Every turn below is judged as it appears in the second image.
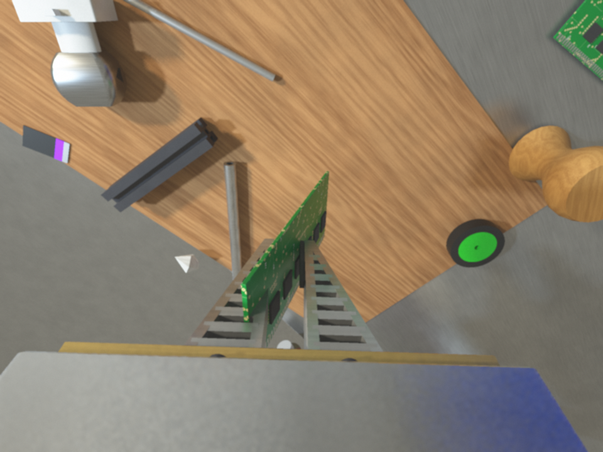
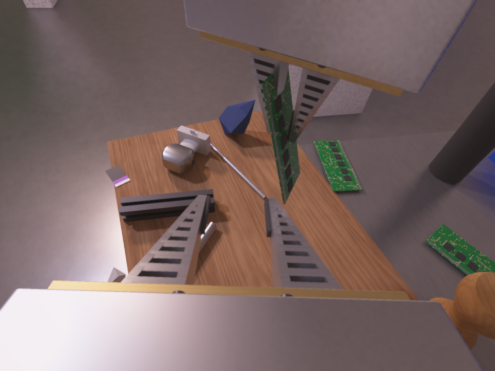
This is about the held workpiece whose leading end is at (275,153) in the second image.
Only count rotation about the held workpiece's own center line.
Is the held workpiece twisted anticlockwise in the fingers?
Yes

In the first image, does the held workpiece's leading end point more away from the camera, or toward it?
Away
